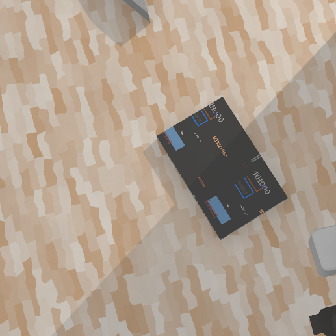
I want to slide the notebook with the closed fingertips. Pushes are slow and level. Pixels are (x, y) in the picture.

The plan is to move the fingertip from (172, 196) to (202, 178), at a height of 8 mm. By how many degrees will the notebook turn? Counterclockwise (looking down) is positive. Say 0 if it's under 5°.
0
